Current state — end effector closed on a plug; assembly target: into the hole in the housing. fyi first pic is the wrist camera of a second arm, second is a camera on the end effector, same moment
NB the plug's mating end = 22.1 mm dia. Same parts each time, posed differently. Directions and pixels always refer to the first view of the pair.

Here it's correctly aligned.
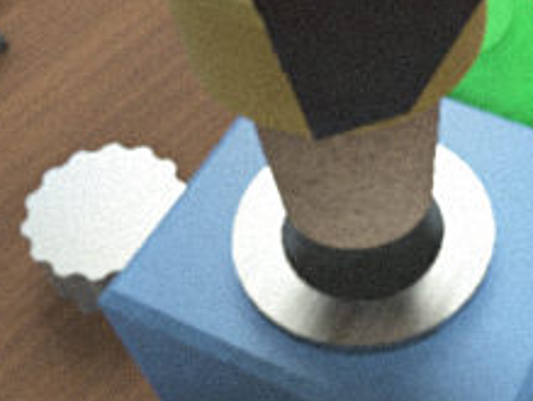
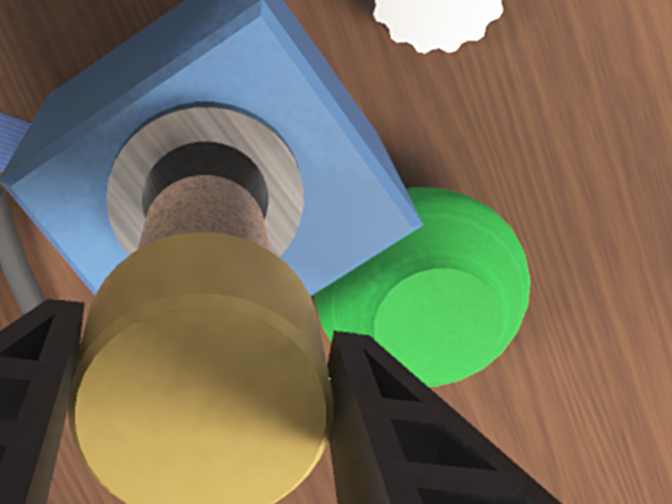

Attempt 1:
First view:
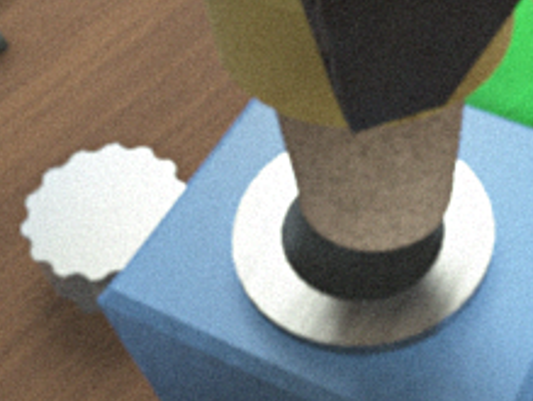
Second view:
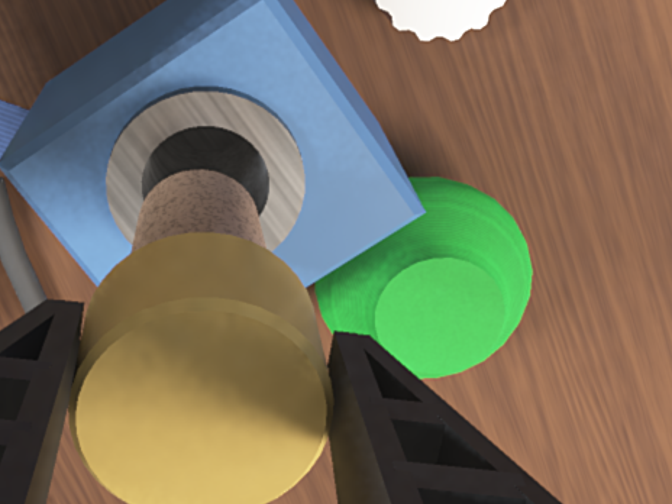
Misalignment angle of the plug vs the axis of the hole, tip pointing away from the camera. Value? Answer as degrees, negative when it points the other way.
-2
